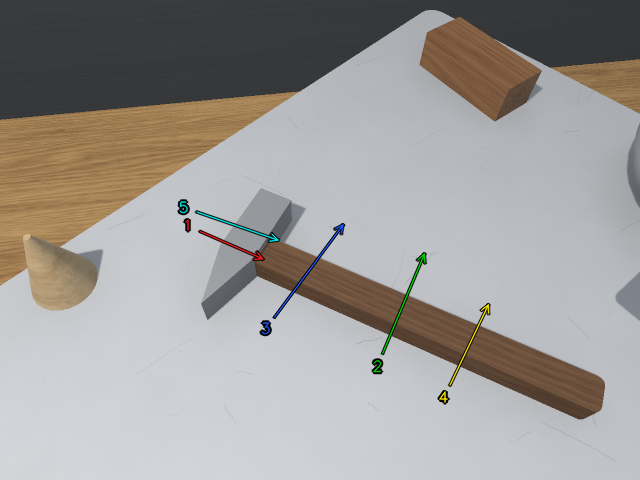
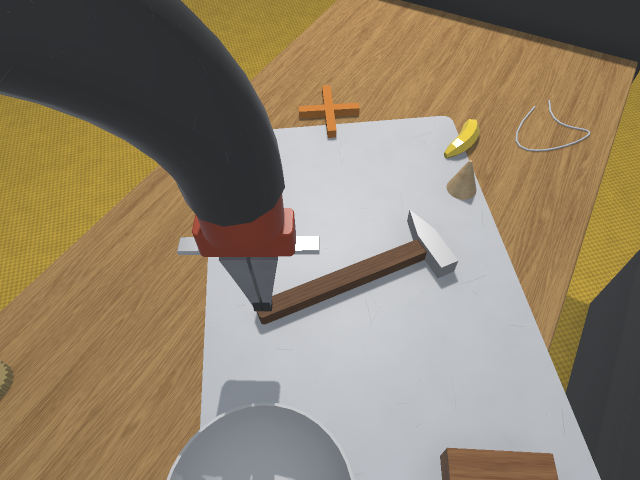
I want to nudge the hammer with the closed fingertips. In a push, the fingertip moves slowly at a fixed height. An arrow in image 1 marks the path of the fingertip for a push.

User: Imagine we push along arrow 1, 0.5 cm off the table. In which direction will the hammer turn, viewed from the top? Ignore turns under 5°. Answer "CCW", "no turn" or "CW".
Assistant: no turn
